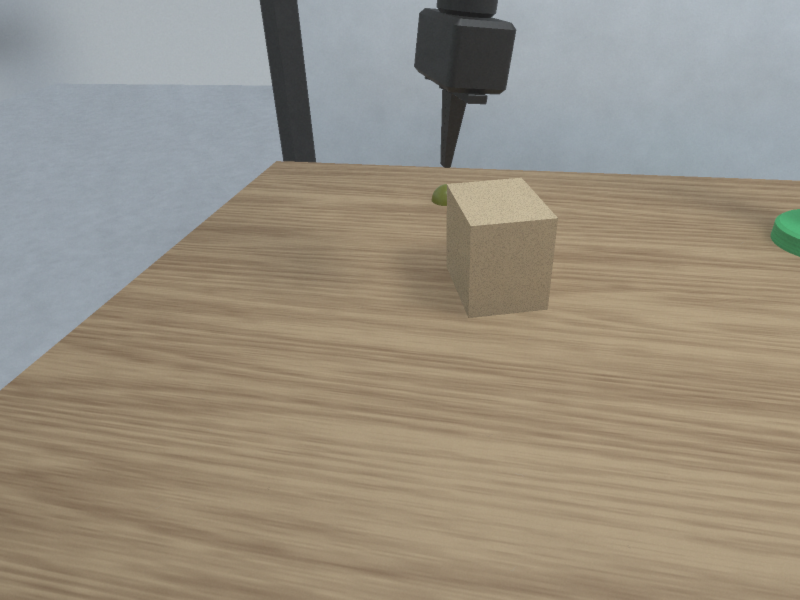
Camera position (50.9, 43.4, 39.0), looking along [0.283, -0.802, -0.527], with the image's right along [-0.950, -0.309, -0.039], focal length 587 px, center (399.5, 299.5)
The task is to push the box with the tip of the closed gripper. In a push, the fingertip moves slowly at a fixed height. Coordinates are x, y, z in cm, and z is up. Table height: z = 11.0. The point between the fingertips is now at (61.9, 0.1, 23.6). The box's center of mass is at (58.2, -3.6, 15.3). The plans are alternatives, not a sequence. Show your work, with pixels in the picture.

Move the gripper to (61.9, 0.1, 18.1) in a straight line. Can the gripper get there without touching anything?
Path of the gripper's tip: (445, 166) to (445, 229)
Height above the table: 12.6 cm to 7.1 cm
Nothing is in the way.
Answer: Yes

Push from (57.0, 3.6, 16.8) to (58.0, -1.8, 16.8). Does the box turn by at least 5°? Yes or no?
Center of mass: (496, 245)
Path: (496, 270) to (495, 238)
Looking along the push, its line passes 0.1 cm left of the center of mass.
That leaves almost no lever to turn it.
Answer: No
